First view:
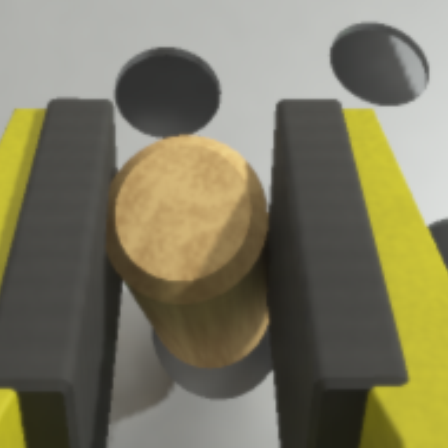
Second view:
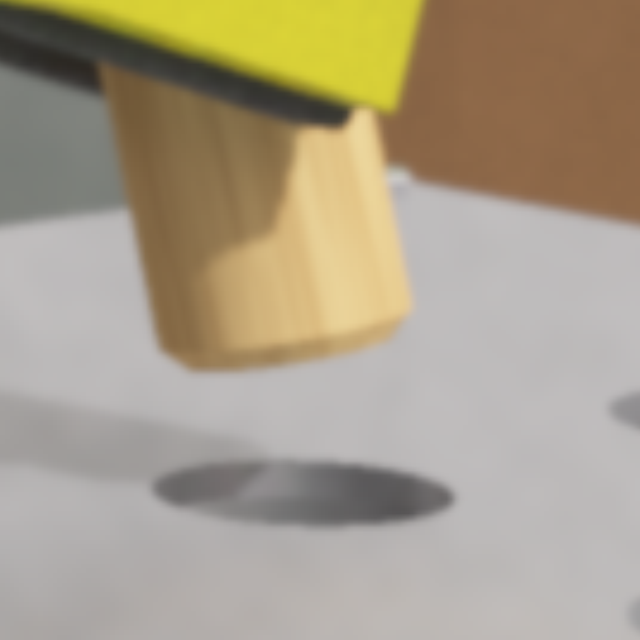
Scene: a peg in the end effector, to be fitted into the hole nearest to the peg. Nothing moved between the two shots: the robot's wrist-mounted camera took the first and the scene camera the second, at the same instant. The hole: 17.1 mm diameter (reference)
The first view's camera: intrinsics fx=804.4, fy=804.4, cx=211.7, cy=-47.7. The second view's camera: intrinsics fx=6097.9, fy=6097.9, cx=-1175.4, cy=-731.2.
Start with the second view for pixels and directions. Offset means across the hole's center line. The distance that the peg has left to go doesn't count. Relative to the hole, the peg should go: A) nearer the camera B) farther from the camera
A
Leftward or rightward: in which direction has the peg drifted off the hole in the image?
Leftward
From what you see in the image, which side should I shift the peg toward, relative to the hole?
The right
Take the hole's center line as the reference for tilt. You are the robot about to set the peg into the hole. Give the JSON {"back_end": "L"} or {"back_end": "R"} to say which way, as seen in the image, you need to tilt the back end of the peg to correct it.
{"back_end": "R"}
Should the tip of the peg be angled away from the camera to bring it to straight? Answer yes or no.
yes
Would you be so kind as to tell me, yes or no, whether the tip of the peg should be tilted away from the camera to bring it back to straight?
Yes
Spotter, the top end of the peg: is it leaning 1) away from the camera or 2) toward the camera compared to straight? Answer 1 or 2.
1
